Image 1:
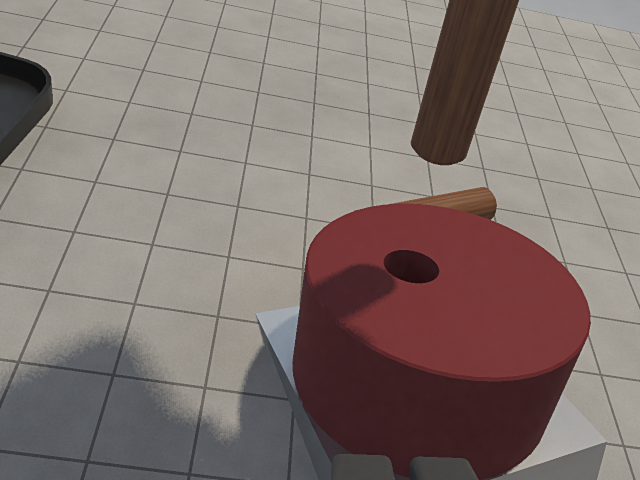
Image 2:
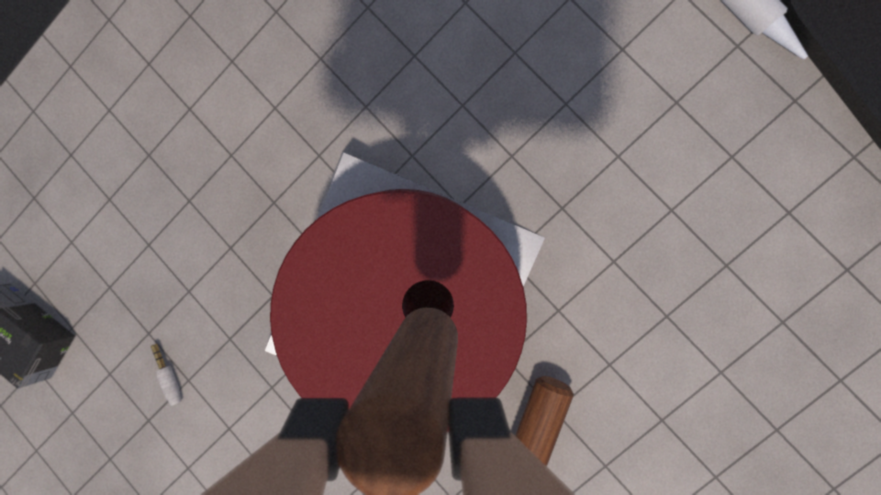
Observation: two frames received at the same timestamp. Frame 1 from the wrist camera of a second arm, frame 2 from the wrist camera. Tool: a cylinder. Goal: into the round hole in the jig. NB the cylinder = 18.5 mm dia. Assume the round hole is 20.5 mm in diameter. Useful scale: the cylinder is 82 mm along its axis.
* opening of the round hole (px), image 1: (411, 266)
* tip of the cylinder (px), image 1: (437, 153)
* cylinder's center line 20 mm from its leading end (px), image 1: (454, 97)
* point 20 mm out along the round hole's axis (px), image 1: (422, 219)
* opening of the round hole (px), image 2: (428, 305)
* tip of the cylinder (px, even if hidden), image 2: (428, 335)
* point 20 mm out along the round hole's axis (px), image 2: (428, 318)
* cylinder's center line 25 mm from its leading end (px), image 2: (421, 357)
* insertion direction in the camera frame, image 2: [-0.02, -0.13, 0.99]
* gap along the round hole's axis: 46 mm
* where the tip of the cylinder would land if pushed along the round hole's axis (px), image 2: (428, 303)
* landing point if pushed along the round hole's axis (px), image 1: (409, 267)
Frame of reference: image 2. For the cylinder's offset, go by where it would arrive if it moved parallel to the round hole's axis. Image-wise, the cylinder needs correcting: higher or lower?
Lower
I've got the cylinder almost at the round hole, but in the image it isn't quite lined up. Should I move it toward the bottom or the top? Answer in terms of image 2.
bottom
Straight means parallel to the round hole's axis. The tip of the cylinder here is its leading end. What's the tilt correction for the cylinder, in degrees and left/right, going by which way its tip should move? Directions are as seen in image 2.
5° left
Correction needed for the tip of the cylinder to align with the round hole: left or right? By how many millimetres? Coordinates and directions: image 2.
0 mm
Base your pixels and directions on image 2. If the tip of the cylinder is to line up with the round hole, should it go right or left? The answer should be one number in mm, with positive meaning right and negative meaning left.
0
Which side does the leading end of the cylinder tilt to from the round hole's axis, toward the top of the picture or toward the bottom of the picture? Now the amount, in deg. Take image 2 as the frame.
3° down
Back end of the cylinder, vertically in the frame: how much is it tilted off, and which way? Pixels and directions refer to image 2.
3°, up
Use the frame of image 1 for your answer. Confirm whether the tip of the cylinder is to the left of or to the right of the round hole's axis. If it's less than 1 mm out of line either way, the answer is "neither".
neither
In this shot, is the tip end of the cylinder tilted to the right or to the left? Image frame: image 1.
It's tilted to the left.
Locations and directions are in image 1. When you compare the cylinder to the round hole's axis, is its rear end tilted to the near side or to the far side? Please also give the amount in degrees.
5° to the near side
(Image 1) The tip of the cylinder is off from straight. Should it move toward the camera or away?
toward
